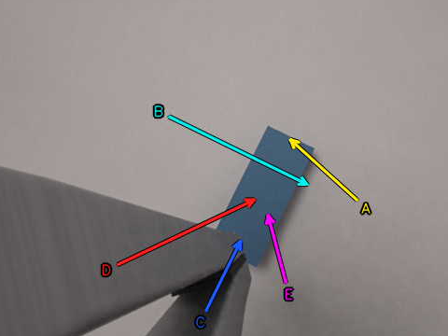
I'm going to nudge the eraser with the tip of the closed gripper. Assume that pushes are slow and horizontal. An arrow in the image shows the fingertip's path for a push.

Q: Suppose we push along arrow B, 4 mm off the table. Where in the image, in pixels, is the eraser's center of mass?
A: (263, 195)

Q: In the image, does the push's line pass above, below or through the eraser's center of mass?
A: Above it

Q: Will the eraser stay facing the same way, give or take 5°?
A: No.
